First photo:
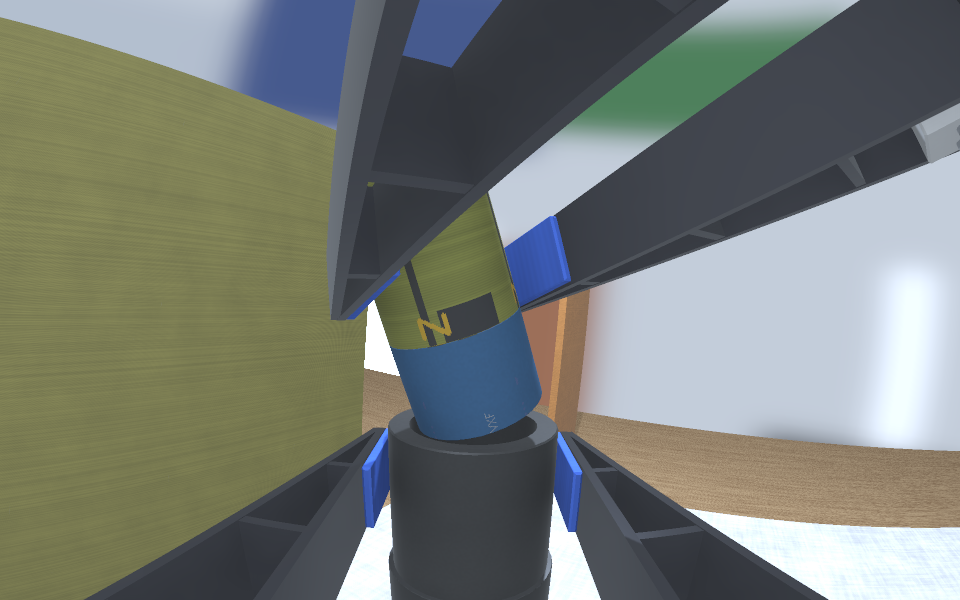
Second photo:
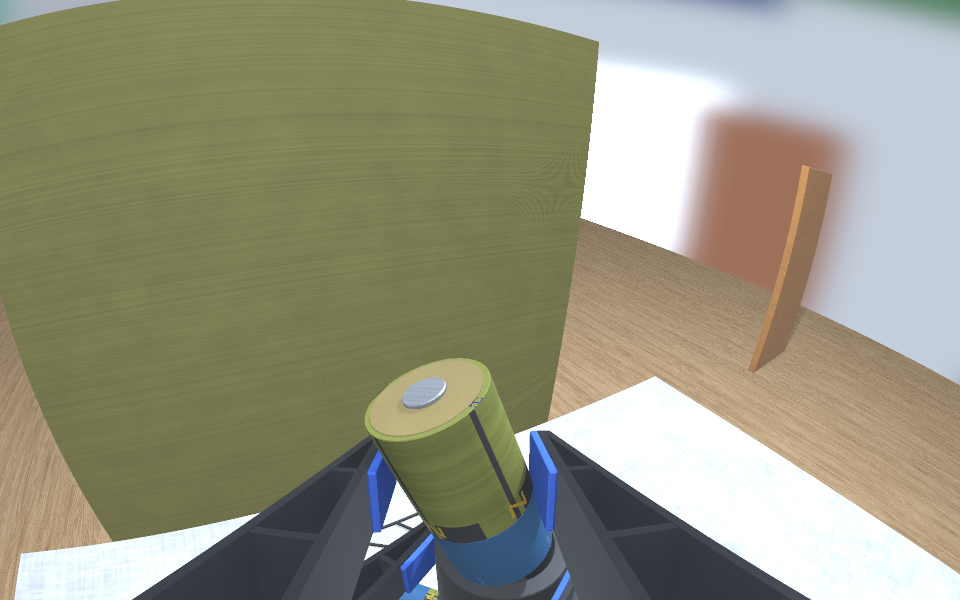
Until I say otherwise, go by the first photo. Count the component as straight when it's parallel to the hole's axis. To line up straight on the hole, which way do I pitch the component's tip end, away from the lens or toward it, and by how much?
Toward the lens, 10°
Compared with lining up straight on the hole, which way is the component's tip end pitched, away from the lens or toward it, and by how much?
Away from the lens, 10°
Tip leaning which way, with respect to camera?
Away from the camera.
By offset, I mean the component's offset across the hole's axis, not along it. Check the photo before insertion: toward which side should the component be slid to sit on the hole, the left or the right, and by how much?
The left, 1.6 mm
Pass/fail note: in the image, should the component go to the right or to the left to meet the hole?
To the left
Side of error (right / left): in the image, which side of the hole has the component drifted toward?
Right
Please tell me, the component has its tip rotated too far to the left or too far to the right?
Too far to the right.
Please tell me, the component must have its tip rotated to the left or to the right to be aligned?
To the left.
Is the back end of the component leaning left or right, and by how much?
Left, 17°
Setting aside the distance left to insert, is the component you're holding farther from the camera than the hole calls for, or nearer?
Nearer
